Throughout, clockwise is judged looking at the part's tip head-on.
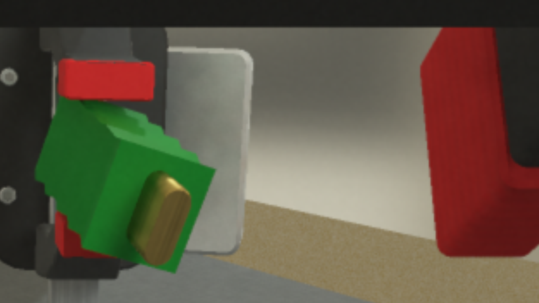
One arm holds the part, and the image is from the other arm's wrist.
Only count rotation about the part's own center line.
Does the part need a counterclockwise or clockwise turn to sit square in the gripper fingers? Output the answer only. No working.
counterclockwise
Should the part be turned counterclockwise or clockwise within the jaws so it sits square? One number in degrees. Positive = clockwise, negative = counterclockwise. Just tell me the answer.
-16
